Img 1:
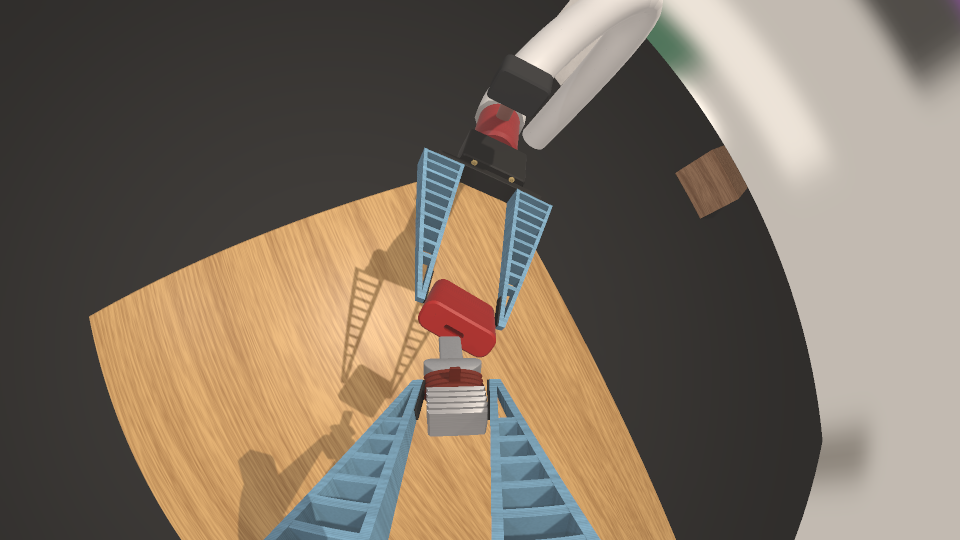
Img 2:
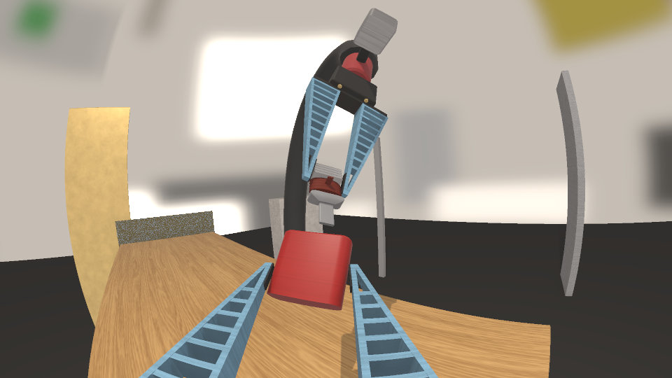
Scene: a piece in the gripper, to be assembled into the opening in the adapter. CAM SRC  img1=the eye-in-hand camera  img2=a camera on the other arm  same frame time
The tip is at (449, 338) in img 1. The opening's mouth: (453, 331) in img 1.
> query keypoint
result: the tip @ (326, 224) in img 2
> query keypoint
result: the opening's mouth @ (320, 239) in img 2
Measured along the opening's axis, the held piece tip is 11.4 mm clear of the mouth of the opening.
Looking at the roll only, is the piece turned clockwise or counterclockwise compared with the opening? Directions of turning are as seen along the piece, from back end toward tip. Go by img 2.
counterclockwise

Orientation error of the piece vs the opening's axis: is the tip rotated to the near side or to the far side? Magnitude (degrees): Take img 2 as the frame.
11° to the near side

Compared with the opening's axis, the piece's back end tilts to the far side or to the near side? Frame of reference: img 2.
far side

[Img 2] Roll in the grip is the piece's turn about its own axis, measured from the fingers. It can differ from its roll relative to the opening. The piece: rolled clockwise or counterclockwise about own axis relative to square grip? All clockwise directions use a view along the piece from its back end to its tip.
clockwise

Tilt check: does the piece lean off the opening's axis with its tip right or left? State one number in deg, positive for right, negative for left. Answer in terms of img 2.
11

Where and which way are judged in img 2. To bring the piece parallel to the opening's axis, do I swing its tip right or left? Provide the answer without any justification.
left

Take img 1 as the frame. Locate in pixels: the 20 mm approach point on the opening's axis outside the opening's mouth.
(450, 348)

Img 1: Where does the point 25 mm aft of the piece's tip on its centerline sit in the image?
(452, 372)

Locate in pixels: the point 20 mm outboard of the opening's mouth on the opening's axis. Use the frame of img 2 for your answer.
(326, 213)

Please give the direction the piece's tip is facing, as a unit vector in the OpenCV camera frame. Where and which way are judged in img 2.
[0.05, 0.68, -0.73]

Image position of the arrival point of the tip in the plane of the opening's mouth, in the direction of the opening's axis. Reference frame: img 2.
(323, 239)

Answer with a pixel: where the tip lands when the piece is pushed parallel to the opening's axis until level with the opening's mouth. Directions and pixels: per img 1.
(451, 329)

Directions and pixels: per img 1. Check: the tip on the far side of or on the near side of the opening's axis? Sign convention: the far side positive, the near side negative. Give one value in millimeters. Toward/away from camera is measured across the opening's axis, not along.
-1

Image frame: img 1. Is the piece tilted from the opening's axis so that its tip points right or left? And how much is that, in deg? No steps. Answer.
11° left

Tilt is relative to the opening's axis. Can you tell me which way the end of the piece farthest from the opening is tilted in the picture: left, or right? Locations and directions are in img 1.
Right
